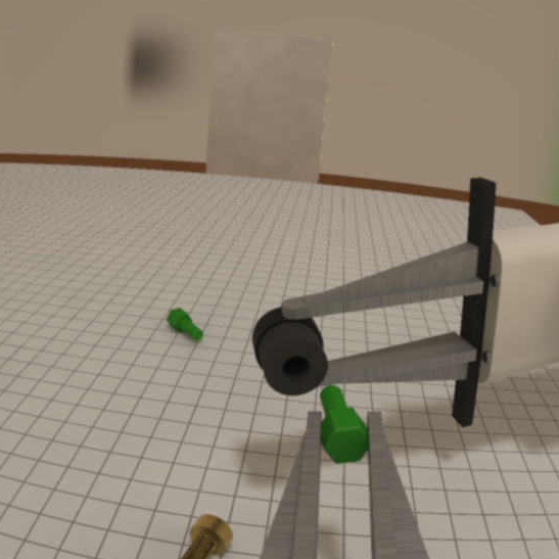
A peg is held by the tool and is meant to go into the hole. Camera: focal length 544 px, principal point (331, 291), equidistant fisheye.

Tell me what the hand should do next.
Swing the peg's rear end 3 deg right and 5 deg to the far side, pivoting on its tip. Move the peg 0.76 cm left and 0.96 cm to the near side. Then guide it straight in.
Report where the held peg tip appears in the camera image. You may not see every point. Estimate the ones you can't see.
(330, 394)
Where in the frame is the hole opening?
(296, 368)
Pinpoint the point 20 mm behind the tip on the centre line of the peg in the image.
(341, 426)
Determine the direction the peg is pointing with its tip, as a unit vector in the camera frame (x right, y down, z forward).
[-0.16, -0.32, 0.93]
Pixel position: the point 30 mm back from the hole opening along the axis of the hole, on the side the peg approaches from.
(314, 419)
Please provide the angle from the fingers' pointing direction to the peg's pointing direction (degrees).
15 deg
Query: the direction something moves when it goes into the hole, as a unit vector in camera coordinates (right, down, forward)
[-0.23, -0.37, 0.90]
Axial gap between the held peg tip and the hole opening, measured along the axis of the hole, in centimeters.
0.79 cm
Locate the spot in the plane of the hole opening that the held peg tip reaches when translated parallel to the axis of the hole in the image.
(325, 382)
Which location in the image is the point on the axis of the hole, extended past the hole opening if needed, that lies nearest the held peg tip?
(300, 380)
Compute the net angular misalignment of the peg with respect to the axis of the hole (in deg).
5 deg
